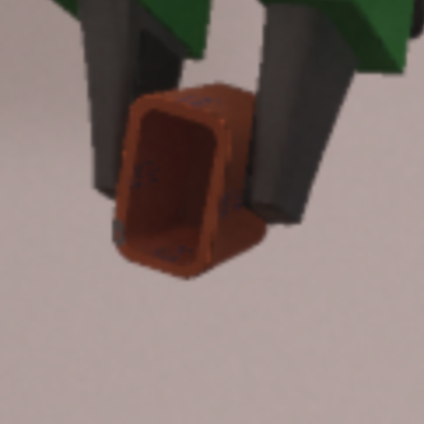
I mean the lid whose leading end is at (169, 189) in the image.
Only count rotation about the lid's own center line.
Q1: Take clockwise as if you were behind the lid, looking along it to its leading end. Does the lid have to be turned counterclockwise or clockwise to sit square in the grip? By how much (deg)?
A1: 13 degrees clockwise
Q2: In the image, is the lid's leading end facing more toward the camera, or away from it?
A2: Toward
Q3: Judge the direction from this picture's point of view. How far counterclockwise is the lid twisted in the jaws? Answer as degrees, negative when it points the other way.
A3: -13
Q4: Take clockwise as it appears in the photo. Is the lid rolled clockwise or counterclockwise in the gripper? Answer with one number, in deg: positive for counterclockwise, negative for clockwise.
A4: -13
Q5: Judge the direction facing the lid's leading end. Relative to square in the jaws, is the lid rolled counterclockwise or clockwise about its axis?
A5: Clockwise
